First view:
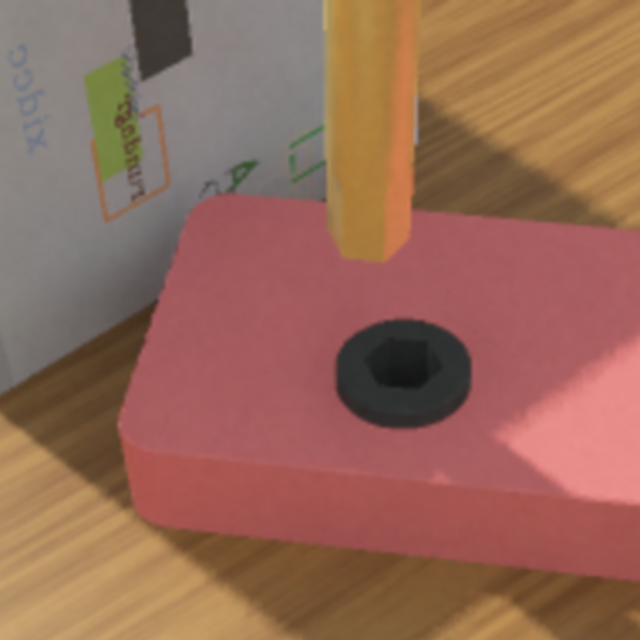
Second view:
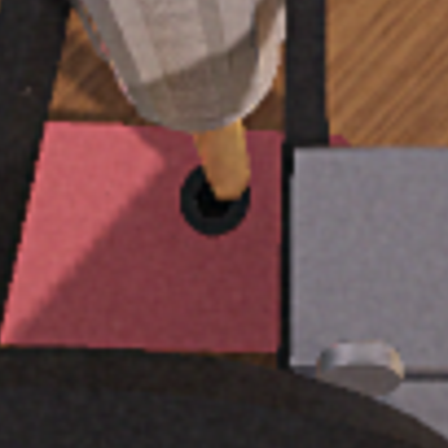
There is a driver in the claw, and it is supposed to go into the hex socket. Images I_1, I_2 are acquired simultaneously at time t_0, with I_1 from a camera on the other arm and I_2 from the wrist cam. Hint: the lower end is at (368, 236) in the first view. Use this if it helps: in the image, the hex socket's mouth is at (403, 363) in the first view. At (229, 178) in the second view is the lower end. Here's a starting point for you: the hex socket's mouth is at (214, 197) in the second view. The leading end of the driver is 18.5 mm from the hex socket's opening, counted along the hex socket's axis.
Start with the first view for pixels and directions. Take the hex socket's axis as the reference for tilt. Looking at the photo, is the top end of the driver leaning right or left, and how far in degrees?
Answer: Right, 2°
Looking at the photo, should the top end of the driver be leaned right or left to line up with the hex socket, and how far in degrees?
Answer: Left, 2°
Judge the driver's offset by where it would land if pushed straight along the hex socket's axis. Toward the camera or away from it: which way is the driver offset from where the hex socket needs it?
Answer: Toward
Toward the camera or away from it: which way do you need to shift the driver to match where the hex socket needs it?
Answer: Away
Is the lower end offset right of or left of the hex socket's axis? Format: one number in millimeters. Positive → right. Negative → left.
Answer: -3.7
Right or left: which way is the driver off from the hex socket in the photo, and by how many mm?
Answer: Left, 3.7 mm
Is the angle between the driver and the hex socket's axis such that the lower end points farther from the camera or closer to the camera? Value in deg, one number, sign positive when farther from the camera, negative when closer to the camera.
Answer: 7
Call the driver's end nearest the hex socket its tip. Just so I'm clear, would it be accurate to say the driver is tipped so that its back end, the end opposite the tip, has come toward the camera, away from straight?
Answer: Yes
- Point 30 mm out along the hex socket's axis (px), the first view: (405, 121)
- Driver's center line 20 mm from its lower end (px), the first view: (371, 68)
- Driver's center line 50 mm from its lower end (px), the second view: (214, 117)
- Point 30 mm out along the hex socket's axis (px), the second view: (210, 187)
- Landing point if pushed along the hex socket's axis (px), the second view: (230, 185)
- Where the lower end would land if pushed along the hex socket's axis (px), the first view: (370, 376)
